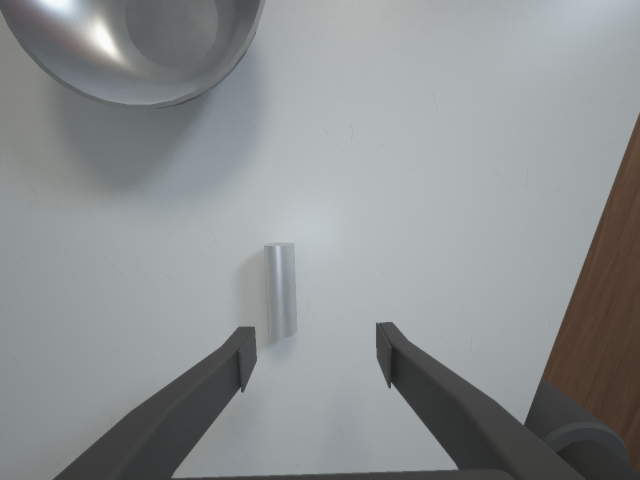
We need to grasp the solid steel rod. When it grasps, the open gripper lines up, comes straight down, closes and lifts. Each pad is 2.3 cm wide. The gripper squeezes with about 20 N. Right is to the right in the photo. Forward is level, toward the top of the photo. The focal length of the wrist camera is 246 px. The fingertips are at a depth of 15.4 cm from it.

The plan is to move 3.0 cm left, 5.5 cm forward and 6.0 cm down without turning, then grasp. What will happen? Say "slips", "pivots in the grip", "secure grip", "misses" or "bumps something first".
secure grip

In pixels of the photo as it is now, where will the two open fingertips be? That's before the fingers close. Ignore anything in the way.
(237, 244) and (326, 241)

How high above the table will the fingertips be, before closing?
1.0 cm

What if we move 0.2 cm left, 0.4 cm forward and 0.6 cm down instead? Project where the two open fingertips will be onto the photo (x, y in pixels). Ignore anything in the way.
(255, 332) and (370, 329)

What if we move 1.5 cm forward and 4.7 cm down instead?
(269, 295) and (362, 293)
